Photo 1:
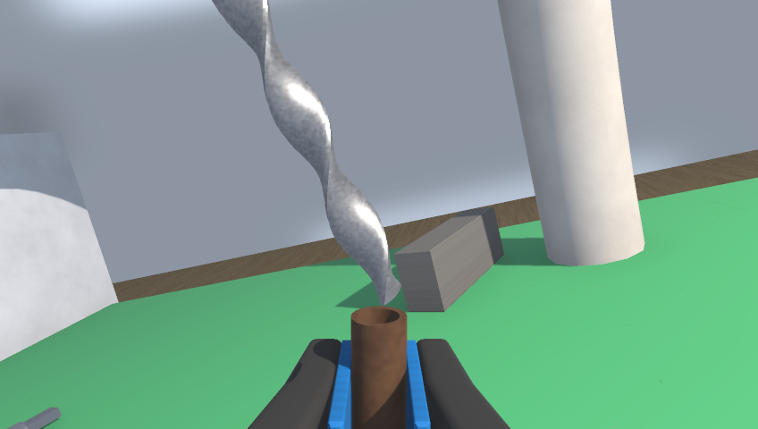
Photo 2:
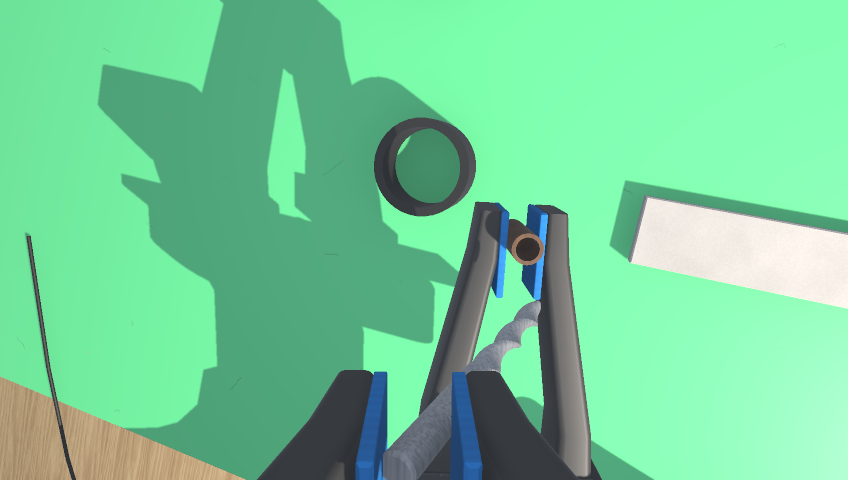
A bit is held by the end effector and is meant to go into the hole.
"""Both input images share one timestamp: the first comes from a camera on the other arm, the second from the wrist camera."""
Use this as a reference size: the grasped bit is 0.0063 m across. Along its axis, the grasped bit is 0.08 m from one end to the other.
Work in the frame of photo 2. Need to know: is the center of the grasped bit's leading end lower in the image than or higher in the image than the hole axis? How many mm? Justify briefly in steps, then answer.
Leading end at (534, 310), hole at (527, 249)
Gap along the axis ≈ 8.8 mm
Pushed straight in, it lands at (528, 301)
Its miss has a component of 51.6 px toward the bottom of the picture
Scale that way ≈ 3.36 px/mm
Offset = 51.6 / 3.36 = 15.4 mm
So: Lower, 15.4 mm
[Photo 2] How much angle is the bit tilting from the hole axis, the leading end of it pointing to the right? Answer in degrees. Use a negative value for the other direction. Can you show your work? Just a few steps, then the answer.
Leading end at (534, 310)
50 mm back along its center line: (469, 386)
If it were straight, that would be at (588, 392)
The difference has a component of 114.0 px to the left
At about 5.22 px/mm, that's 114.0 / 5.22 = 21.8 mm
Its rear end leans asin(21.8 / 50) = 26° that way, so its leading end points to the right
So: 26
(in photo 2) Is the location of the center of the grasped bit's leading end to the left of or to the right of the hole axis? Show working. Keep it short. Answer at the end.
Leading end at (534, 310), hole at (527, 249)
Gap along the axis ≈ 8.8 mm
Pushed straight in, it lands at (528, 301)
Its miss has a component of 2.6 px to the right
Scale that way ≈ 3.46 px/mm
Offset = 2.6 / 3.46 = 0.8 mm
So: Right
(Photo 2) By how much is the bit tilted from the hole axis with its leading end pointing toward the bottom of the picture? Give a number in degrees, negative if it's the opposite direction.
-1
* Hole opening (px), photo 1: (379, 315)
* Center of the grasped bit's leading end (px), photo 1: (390, 293)
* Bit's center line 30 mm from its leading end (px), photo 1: (282, 80)
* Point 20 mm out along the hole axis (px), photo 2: (542, 265)
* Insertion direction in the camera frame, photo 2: [0.00, -0.18, 0.98]
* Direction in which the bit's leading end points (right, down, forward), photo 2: [0.43, -0.19, 0.88]
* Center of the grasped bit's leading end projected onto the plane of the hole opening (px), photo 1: (390, 356)
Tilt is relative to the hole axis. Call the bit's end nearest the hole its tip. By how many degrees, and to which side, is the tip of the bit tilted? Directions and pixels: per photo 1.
26° to the right
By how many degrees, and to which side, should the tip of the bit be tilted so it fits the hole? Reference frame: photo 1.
26° to the left
